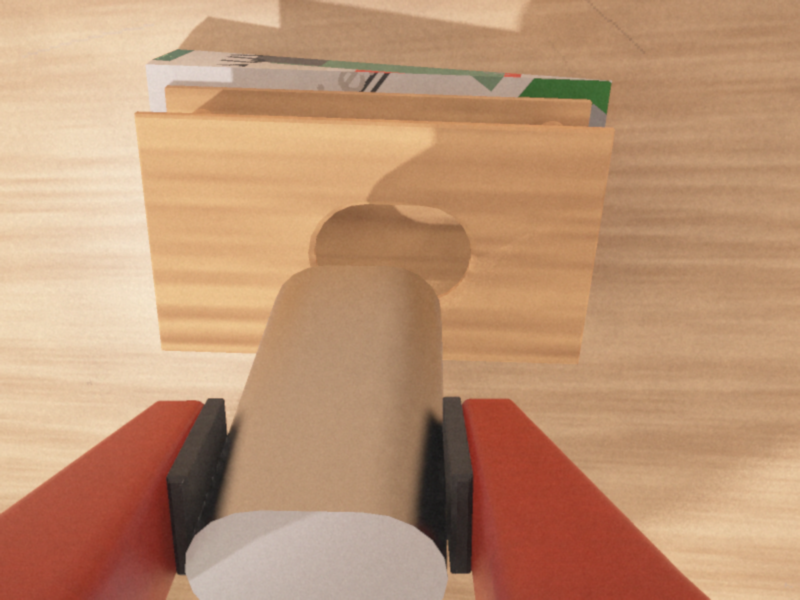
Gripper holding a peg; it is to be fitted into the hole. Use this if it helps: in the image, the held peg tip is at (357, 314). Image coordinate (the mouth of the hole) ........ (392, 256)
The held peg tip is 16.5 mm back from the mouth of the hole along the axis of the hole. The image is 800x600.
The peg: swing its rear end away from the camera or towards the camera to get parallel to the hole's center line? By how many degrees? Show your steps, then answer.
Tip at (357, 314)
30 mm back along its center line: (332, 472)
If it were straight, that would be at (340, 467)
The difference has a component of 6.2 px away from the camera
At about 8.47 px/mm, that's 6.2 / 8.47 = 0.7 mm
Its rear end leans asin(0.7 / 30) = 1° that way, so its tip points towards the camera
So: 1° towards

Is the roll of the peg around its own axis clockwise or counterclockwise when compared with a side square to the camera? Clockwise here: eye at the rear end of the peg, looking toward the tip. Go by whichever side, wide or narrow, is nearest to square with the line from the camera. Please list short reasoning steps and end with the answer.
Across its tip, its midline runs from (275, 313) to (440, 315)
Square to the camera, that would run from (275, 301) to (439, 327)
So it's rolled about 10° counterclockwise
So: Counterclockwise

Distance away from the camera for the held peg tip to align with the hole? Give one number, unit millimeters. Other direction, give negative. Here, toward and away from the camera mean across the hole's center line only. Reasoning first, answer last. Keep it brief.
Tip at (357, 314), hole at (392, 256)
Gap along the axis ≈ 16.5 mm
Pushed straight in, it lands at (363, 260)
Its miss has a component of 5.4 px away from the camera
Scale that way ≈ 6.33 px/mm
Offset = 5.4 / 6.33 = 0.9 mm
So: -0.9

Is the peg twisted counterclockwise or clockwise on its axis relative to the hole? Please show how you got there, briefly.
Across its tip, its midline runs from (275, 313) to (440, 315)
Matched to the hole, that would run from (275, 310) to (440, 318)
So it's rolled about 2° counterclockwise
So: Counterclockwise

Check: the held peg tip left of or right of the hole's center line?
Left

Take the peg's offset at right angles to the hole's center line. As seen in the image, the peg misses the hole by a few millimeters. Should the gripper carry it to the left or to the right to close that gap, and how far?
To the right, 4.1 mm

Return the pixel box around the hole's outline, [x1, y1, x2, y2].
[314, 206, 471, 304]

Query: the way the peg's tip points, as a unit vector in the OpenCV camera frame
[0.04, -0.48, 0.88]

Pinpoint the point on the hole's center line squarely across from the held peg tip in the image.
(390, 310)
